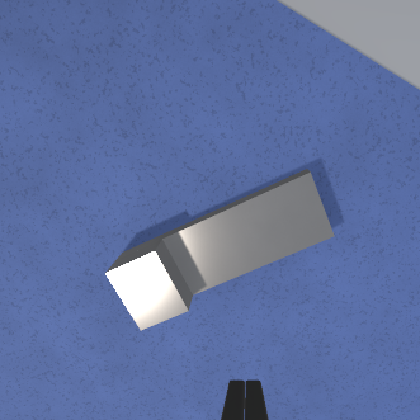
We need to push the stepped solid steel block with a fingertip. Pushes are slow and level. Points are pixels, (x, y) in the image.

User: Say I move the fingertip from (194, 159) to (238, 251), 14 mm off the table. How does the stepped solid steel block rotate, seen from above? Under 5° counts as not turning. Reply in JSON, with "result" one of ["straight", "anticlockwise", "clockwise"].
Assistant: {"result": "clockwise"}
